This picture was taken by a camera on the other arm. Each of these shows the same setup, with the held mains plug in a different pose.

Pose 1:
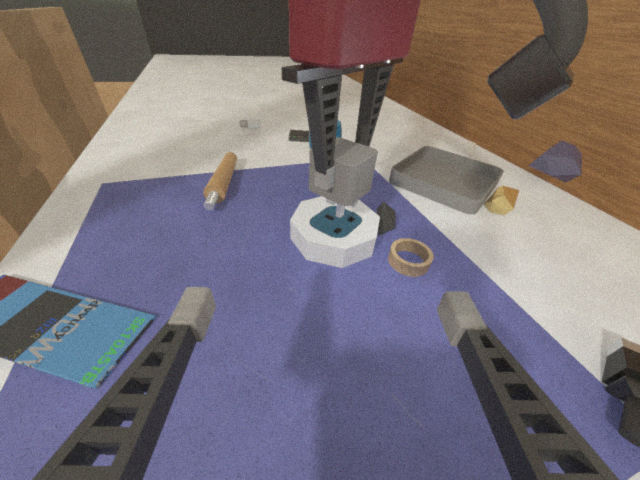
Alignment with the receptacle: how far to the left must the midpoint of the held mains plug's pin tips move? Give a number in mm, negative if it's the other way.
0
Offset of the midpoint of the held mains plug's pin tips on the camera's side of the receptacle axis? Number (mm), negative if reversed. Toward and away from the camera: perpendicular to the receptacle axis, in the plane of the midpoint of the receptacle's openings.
0
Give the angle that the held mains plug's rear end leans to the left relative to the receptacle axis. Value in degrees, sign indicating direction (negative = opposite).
0
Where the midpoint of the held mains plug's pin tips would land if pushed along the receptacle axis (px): (336, 220)
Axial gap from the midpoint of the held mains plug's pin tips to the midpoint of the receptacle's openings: 16 mm

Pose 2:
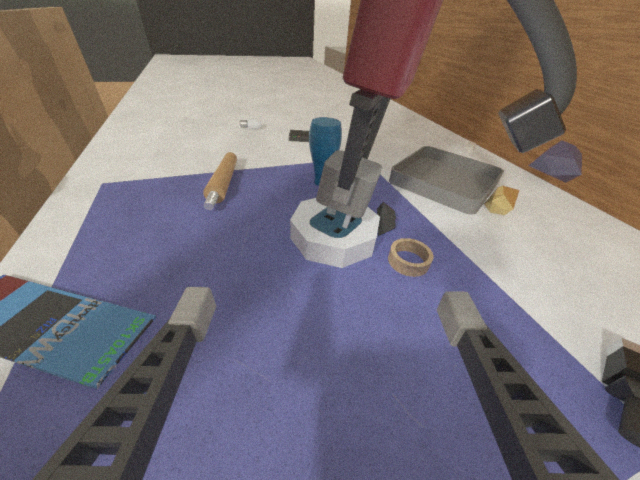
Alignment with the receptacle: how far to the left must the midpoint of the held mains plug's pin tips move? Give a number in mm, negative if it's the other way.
+2
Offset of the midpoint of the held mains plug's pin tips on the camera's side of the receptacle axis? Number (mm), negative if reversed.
-1
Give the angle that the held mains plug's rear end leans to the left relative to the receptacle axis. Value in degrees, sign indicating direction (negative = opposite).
-9
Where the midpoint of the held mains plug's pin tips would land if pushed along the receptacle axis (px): (338, 220)
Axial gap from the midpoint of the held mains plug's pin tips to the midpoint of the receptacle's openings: 4 mm

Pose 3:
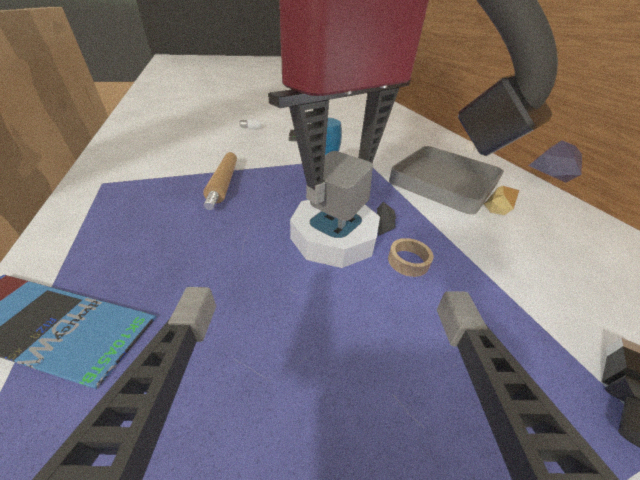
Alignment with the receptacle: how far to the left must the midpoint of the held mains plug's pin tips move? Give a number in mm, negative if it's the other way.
+3
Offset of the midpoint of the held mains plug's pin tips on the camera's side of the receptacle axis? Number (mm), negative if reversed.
-6
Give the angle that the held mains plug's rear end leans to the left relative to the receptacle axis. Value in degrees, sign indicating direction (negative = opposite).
+5
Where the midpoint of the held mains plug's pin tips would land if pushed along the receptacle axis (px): (339, 217)
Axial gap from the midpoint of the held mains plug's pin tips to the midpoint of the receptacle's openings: 2 mm

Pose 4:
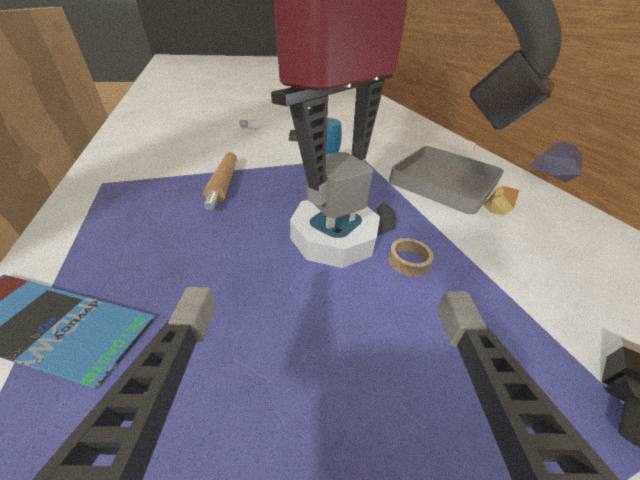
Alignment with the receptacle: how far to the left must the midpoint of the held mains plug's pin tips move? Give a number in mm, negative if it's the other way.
-2
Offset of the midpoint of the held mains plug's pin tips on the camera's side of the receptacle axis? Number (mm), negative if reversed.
+3
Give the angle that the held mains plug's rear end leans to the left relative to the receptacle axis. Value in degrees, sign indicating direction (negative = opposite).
0
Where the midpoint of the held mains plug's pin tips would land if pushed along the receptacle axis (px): (333, 222)
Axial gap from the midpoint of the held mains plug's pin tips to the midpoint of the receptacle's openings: 5 mm

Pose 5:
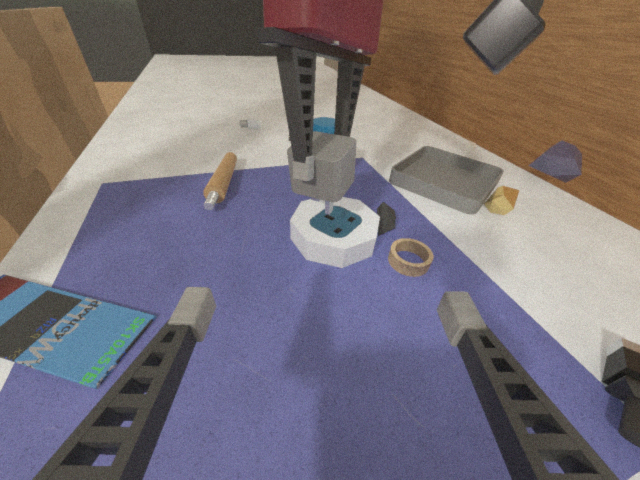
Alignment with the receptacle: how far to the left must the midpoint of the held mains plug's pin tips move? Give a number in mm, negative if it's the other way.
-12
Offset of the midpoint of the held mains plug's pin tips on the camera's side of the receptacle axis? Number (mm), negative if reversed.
+5
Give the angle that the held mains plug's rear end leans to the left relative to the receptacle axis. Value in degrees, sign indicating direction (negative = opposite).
+5
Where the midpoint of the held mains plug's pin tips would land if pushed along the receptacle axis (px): (322, 222)
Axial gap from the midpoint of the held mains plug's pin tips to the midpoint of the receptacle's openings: 22 mm

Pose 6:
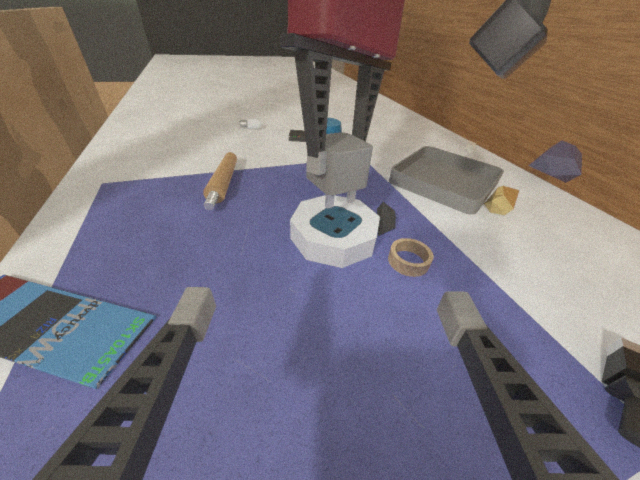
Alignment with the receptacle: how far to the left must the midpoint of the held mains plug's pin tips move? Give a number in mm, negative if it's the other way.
-4
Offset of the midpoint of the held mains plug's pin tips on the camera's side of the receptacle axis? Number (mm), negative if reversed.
-6
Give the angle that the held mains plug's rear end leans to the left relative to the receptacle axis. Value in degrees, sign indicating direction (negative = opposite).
+1
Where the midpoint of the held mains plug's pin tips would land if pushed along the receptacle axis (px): (332, 216)
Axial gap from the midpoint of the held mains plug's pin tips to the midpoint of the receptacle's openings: 18 mm

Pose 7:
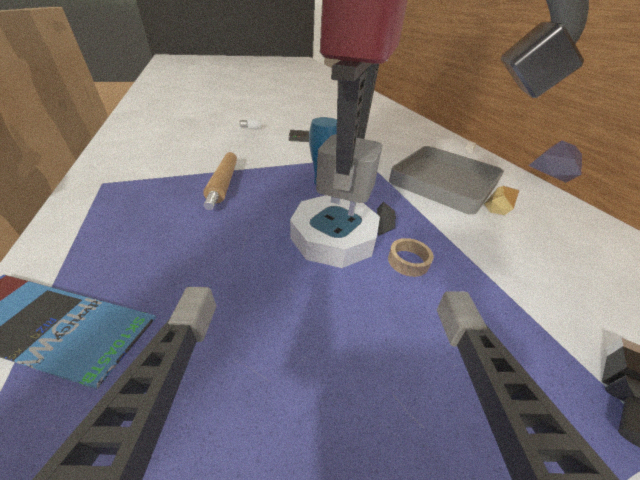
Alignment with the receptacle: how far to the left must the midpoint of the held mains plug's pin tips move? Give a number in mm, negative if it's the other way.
+5
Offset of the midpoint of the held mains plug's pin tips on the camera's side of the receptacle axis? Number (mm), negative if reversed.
+3
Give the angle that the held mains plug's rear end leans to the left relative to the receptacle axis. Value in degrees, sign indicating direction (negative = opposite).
0
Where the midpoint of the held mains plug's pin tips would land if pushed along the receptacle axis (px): (341, 223)
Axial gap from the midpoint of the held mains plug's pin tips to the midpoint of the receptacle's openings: 20 mm

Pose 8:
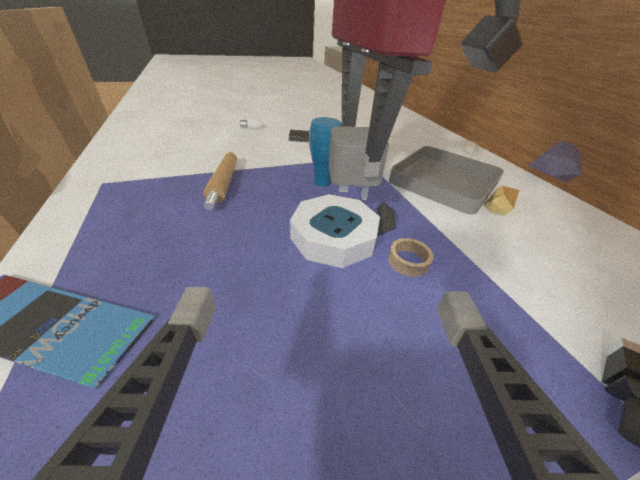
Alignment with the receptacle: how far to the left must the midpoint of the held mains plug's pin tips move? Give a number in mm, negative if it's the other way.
+10
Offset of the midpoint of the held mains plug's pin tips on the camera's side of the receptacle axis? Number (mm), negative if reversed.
-18
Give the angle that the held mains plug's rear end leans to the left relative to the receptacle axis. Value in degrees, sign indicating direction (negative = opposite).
0
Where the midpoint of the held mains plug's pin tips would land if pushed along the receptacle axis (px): (348, 210)
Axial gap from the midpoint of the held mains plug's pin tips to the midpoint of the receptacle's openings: 21 mm
